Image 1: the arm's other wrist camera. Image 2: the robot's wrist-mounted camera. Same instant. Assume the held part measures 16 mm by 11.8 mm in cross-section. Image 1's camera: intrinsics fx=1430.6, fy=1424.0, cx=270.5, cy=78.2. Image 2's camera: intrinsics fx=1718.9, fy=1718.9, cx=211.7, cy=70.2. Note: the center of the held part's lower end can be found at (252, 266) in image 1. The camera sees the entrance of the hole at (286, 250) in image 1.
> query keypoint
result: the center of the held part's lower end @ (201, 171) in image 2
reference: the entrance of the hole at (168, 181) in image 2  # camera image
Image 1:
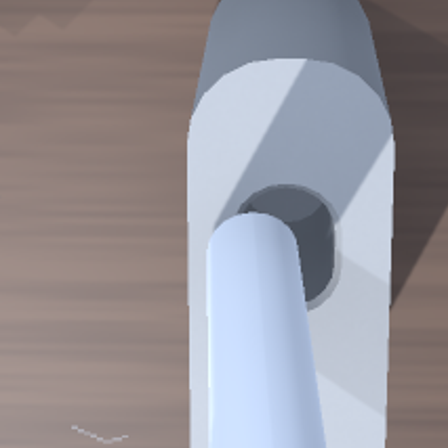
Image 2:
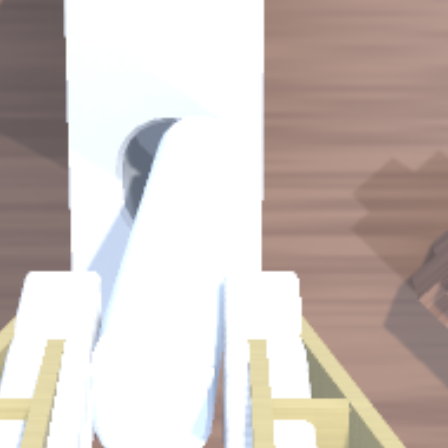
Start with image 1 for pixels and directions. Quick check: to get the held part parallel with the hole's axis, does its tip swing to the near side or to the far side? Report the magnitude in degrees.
Far side, 4°
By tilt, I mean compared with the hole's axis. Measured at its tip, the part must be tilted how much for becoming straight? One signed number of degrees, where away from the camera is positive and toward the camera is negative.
+4°
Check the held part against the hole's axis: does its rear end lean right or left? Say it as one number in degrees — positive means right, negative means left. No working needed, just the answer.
3
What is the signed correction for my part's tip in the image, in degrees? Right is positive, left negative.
3°
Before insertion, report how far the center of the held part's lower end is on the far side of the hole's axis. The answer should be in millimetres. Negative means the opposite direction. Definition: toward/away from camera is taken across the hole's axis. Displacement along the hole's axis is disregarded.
2.0
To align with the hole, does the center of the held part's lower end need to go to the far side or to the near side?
Near side
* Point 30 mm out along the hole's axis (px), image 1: (286, 359)
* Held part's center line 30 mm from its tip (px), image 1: (262, 394)
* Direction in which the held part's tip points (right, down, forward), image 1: [-0.05, -0.35, 0.94]
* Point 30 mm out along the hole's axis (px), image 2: (162, 273)
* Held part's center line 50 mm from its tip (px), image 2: (170, 308)
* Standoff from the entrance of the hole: 0.8 mm
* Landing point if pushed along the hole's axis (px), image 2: (201, 169)
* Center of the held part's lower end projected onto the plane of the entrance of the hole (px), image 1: (252, 263)
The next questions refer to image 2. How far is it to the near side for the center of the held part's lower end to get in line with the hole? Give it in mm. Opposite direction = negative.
-2.1
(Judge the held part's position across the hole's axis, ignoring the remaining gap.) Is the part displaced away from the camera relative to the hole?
No
